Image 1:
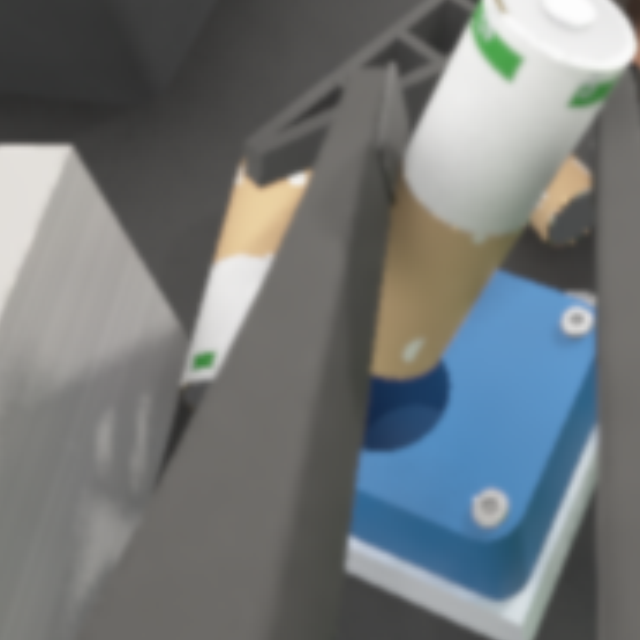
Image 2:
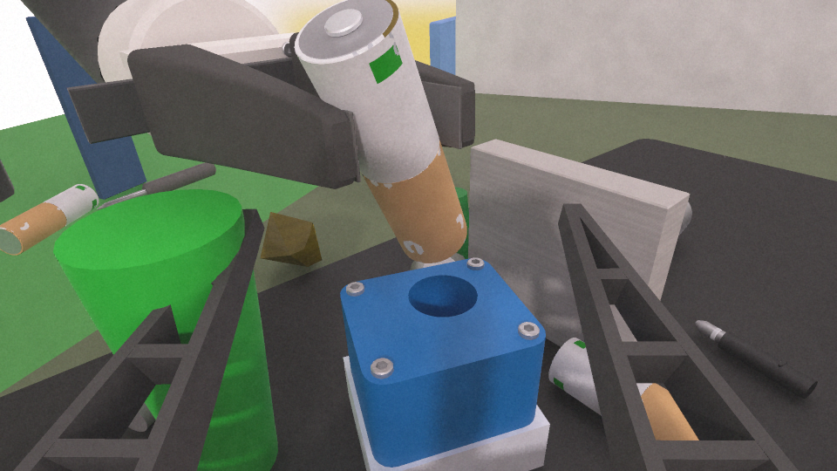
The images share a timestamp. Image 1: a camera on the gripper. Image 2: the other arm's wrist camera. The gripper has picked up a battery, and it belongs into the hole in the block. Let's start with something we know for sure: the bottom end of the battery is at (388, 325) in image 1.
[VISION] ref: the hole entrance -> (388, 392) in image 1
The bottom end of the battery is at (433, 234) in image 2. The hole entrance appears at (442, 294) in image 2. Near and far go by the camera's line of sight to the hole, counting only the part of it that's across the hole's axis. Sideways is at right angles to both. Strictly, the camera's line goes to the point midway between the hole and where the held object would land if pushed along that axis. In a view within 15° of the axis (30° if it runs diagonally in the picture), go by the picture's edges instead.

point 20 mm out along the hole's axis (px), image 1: (371, 340)
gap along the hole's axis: 24.8 mm
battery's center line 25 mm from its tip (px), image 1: (441, 231)
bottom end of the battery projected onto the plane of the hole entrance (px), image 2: (434, 299)
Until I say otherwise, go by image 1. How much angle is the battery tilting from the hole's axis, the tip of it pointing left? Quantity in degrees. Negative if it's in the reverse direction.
28
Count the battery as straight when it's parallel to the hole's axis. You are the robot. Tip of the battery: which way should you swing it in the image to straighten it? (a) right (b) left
a
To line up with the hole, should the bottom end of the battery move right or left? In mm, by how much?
left, 3.4 mm
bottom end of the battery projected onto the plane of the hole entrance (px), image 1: (408, 391)
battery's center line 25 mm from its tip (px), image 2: (411, 181)
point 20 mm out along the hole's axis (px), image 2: (442, 243)
